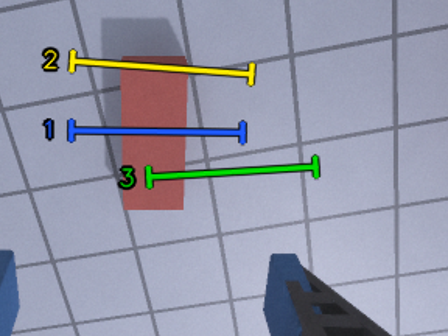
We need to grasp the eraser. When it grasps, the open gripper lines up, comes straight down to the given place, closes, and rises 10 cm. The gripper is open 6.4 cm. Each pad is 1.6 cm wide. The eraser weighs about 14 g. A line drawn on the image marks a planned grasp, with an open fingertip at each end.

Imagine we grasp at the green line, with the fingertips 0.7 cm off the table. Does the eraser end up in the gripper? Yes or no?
No
